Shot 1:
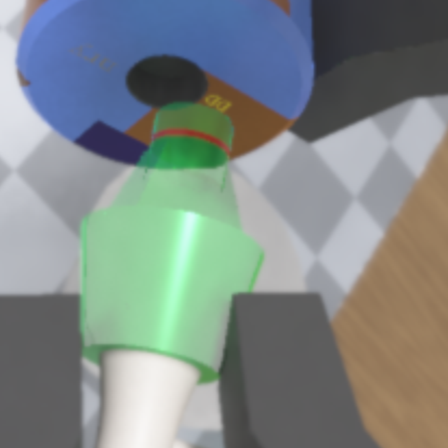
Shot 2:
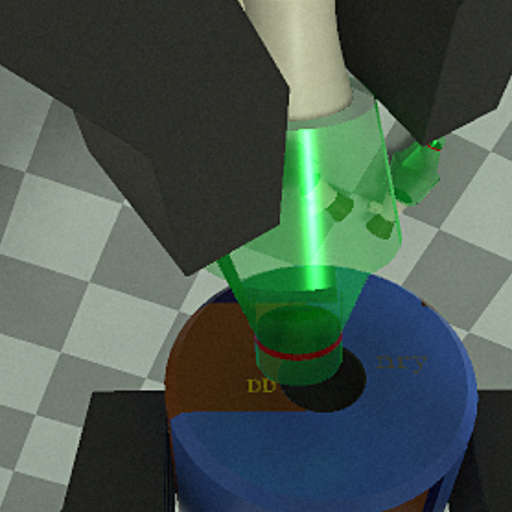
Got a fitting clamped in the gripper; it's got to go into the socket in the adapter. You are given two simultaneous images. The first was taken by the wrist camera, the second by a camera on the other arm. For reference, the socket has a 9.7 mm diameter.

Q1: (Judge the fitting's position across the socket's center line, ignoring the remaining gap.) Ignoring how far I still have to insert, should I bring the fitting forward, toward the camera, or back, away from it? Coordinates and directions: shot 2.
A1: I should bring it back.
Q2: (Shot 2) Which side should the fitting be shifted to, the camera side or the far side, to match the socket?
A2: The far side, 2.4 mm.
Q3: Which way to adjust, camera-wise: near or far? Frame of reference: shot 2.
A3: Far.
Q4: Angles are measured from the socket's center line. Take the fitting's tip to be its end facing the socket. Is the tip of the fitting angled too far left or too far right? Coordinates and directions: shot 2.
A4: Too far right
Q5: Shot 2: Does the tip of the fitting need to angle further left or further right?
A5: Further left
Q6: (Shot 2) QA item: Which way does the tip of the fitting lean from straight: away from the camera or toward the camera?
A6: The tip leans 16° toward the camera.
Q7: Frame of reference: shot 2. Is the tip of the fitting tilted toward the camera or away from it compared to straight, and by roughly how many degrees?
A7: Toward the camera, 16°
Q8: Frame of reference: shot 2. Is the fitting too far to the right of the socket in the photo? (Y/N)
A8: N
